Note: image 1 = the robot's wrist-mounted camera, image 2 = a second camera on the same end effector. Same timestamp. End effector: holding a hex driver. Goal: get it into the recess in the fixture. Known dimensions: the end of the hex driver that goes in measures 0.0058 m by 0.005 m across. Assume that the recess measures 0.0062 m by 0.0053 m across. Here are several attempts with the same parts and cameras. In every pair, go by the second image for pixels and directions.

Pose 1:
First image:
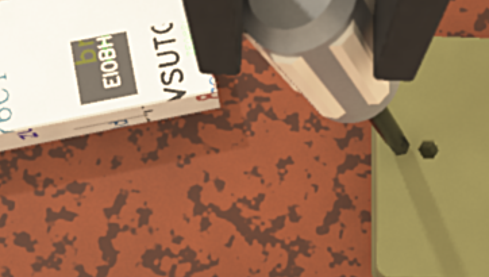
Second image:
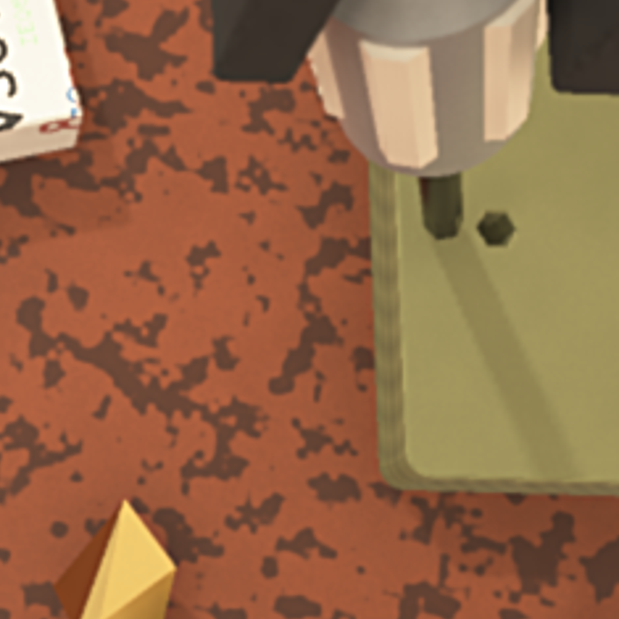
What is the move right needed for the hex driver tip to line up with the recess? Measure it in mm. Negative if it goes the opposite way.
8.4
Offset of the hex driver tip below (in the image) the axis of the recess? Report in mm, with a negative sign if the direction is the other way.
-0.4
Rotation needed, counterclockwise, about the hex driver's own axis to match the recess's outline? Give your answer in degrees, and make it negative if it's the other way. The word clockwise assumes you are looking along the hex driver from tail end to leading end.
-8
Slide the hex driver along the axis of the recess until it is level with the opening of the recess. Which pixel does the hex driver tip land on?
(441, 225)
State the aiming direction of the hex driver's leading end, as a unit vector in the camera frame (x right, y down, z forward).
[0.31, 0.20, 0.93]
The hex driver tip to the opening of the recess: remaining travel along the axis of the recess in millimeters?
1.0 mm

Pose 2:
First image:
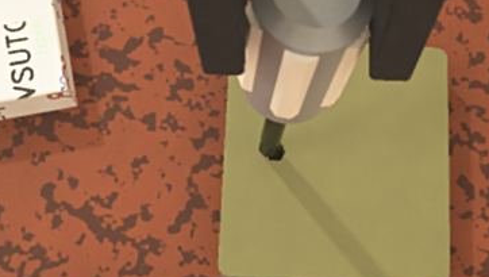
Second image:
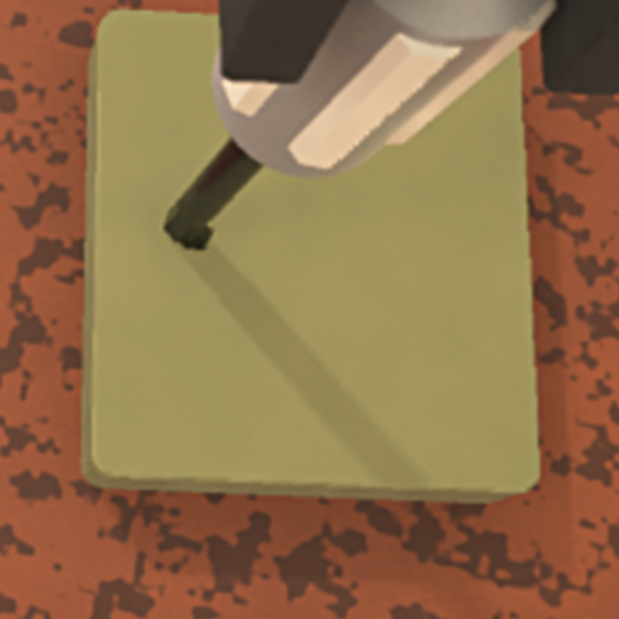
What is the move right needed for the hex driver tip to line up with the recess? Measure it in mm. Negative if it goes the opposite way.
2.3
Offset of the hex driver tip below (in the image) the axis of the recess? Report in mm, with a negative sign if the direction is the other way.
-0.6
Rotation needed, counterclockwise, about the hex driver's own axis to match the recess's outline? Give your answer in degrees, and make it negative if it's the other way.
-15
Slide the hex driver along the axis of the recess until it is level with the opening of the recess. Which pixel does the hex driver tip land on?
(179, 227)
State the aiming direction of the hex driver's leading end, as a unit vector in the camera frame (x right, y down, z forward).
[-0.12, 0.20, 0.97]
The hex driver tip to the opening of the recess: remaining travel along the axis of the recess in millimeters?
0.8 mm

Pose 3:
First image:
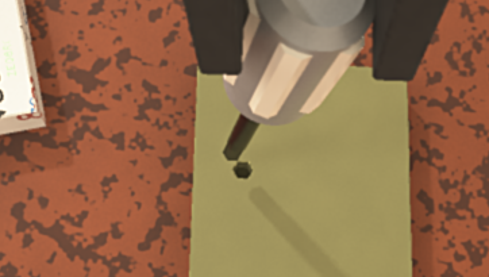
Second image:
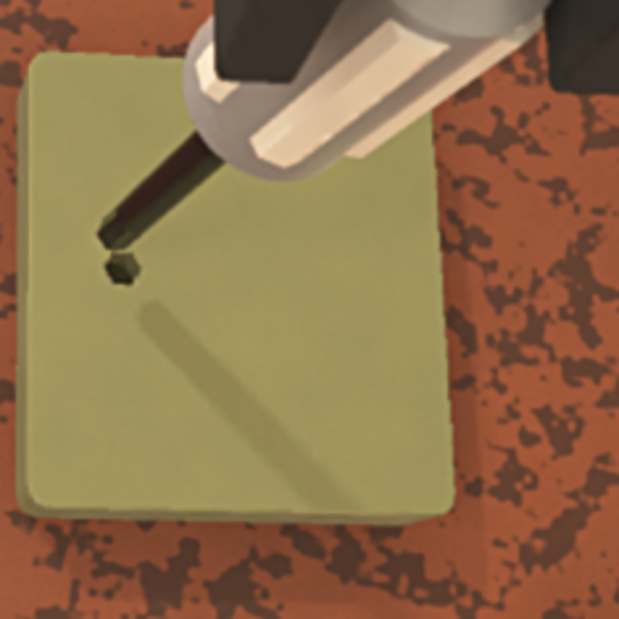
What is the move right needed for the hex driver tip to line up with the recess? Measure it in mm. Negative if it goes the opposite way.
3.7
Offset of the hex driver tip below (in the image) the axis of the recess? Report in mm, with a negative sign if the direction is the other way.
-2.1
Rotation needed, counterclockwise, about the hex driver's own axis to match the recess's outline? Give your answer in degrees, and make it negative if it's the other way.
-5
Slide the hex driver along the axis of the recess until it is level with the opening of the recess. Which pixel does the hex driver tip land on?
(100, 254)
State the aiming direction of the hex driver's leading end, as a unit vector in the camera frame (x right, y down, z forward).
[-0.24, 0.22, 0.95]
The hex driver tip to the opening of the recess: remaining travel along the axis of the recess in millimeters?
10.6 mm

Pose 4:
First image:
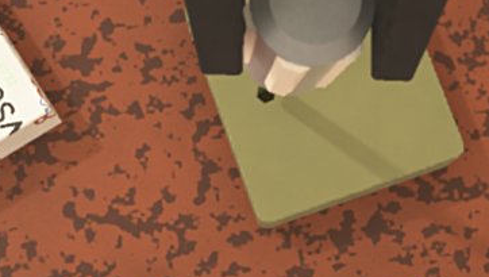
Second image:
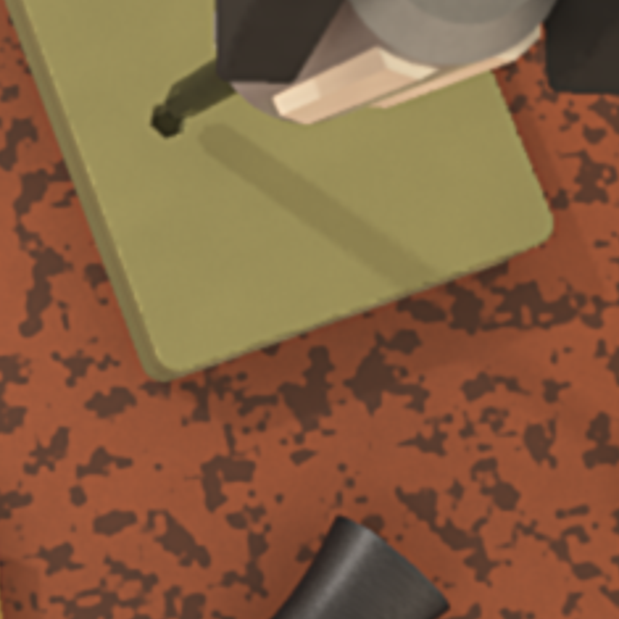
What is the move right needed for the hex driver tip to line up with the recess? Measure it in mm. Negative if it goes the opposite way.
-0.8
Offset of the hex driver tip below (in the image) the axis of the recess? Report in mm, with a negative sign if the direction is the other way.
-1.0
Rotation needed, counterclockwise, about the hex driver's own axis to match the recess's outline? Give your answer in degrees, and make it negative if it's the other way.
14
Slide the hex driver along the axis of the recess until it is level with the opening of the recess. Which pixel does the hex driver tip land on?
(174, 113)
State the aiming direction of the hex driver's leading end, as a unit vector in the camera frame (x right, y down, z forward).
[-0.12, -0.01, 0.99]
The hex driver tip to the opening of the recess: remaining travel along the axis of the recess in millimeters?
6.0 mm
